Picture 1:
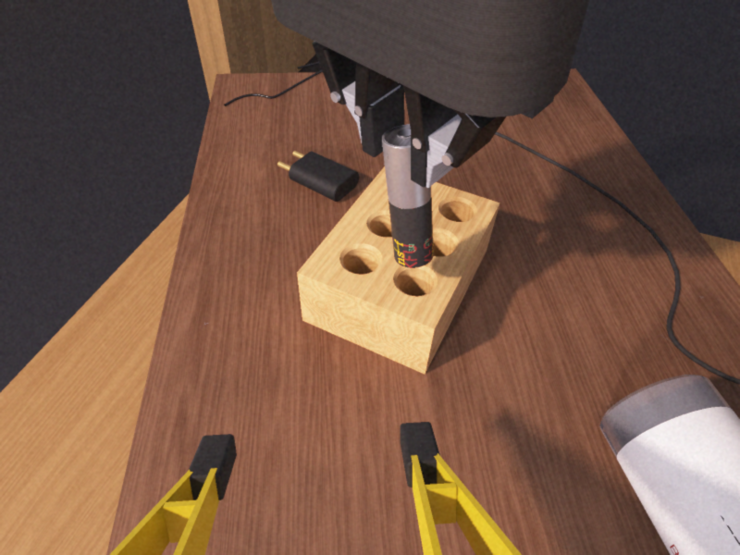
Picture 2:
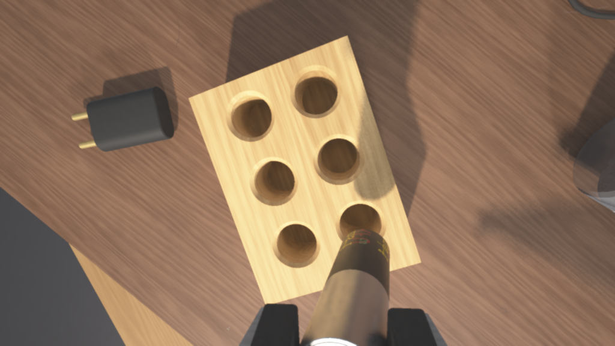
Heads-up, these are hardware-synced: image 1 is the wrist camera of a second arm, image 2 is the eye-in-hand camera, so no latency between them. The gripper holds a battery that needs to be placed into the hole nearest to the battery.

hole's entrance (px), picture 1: (415, 279)
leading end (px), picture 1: (413, 255)
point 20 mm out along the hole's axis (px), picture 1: (418, 255)
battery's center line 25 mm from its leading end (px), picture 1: (411, 217)
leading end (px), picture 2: (364, 252)
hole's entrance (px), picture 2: (360, 225)
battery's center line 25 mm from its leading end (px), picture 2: (358, 280)
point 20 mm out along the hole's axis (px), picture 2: (363, 238)
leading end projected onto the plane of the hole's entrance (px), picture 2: (361, 234)
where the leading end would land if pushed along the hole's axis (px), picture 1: (410, 284)
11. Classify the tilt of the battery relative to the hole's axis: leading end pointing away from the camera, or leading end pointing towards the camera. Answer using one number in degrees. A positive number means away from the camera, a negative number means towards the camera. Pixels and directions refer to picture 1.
-4
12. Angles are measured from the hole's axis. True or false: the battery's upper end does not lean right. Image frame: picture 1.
true
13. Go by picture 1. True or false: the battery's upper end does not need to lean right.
false
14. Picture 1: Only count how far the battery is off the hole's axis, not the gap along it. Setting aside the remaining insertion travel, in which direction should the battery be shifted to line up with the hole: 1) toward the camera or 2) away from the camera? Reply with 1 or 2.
2
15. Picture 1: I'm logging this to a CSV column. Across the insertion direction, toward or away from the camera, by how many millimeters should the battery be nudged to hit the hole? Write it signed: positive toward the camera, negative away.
-4.2
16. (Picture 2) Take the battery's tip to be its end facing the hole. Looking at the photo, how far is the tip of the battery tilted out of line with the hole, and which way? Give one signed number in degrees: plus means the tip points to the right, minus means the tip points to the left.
9°
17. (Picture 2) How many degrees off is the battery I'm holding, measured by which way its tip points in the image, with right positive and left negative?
9°
